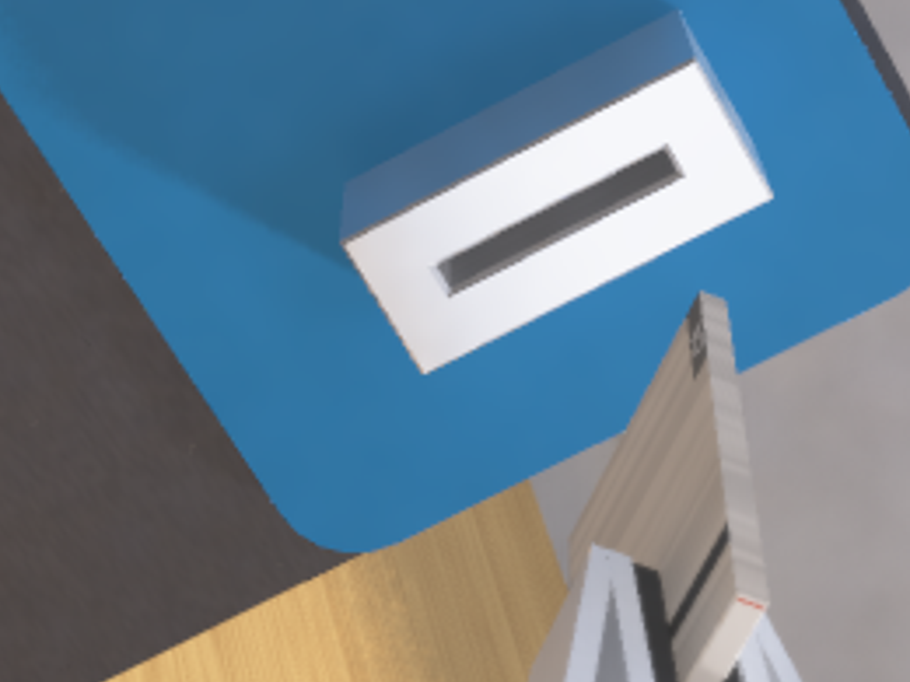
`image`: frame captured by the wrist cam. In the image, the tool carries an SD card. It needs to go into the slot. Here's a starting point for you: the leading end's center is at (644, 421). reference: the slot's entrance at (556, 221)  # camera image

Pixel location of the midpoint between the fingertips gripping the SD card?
(644, 637)

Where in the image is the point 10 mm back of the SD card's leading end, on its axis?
(650, 508)

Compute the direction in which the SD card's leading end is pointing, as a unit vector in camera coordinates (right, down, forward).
[0.05, -0.34, 0.94]

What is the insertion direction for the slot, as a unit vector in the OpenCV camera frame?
[-0.01, -0.26, 0.97]

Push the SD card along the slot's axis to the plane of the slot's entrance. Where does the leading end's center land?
(600, 189)

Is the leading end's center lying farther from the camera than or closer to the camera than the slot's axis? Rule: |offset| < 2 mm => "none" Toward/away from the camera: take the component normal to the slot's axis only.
closer

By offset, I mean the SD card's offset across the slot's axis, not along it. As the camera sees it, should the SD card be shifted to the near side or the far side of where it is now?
the far side

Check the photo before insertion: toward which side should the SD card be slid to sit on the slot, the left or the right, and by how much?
The left, 5 mm

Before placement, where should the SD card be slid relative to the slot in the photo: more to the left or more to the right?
It should be slid more to the left.

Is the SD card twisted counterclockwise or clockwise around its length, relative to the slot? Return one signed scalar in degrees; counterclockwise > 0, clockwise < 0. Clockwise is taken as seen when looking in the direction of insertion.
38

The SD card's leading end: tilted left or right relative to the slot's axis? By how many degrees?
4° right

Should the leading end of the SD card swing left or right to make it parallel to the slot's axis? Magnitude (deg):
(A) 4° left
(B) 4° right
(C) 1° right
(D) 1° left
A
